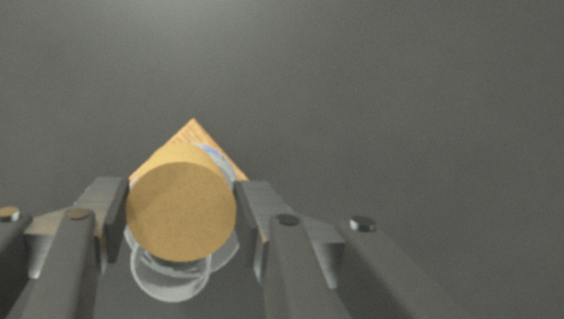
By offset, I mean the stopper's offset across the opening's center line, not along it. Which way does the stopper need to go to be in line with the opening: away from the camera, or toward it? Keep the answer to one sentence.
It needs to go away from the camera.
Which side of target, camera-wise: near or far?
Near.
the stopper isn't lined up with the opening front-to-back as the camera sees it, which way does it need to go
back, away from the camera
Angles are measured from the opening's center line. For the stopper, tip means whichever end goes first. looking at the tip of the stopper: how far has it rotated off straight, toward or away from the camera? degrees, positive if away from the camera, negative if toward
-9°
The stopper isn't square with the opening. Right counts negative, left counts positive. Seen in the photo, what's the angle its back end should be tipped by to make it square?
8°
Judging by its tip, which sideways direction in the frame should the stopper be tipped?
Right
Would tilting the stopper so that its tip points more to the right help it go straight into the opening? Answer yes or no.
yes
